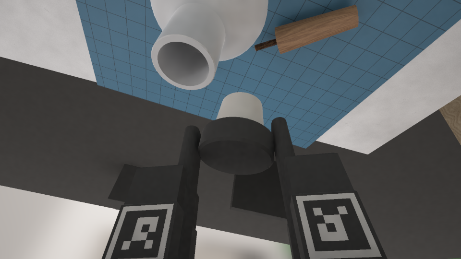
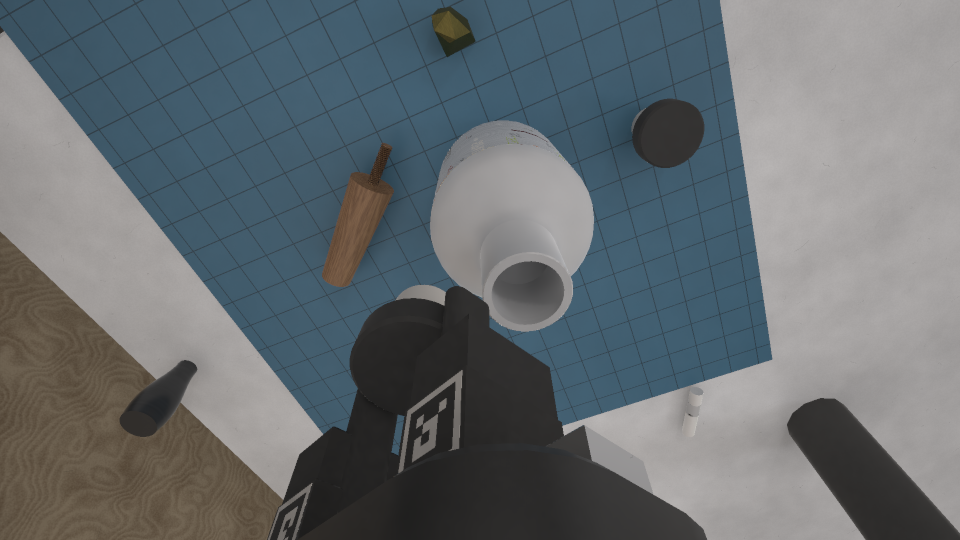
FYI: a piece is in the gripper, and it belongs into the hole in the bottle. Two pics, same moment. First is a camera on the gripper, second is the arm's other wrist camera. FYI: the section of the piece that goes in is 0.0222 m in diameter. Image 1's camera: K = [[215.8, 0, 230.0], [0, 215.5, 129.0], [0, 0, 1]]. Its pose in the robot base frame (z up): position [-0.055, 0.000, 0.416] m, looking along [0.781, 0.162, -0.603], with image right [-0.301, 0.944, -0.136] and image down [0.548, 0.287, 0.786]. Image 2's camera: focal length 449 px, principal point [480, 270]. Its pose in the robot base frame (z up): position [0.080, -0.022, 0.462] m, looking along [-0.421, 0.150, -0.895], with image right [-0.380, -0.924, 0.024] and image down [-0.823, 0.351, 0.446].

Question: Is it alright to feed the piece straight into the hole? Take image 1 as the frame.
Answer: No. Tilt the piece's back end 2° toward the viewer, pivoting on its leading end. Move the piece 0.0305 m to the left and 0.0101 m toward the viewer. Then push it straight in.
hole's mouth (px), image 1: [183, 65]
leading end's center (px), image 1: [241, 106]
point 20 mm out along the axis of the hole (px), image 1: [169, 97]
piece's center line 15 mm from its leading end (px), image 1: [238, 132]
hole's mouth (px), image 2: [527, 294]
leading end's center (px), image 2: [425, 313]
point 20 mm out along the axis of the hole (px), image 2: [536, 330]
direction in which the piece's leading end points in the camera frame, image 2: [0.01, -0.42, 0.91]
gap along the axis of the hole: 0.0042 m
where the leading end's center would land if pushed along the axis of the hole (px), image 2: [426, 305]
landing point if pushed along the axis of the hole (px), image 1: [242, 100]
